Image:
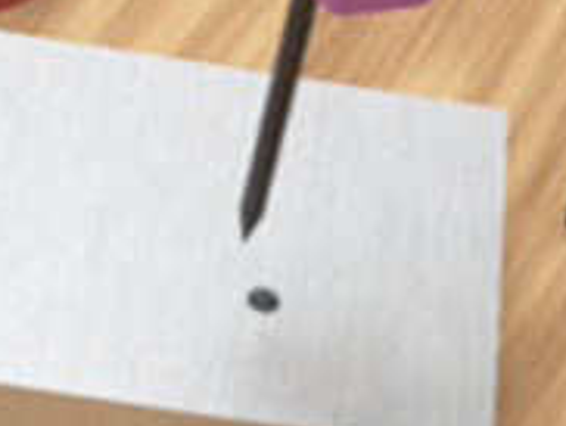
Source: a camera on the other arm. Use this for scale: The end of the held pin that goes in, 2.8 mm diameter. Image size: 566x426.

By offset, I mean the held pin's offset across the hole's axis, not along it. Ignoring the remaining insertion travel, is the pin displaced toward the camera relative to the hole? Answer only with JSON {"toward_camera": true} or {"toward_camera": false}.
{"toward_camera": true}
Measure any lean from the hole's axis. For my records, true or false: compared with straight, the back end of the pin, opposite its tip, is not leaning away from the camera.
False
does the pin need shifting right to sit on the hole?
yes
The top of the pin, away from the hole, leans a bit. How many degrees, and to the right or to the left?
3° to the right
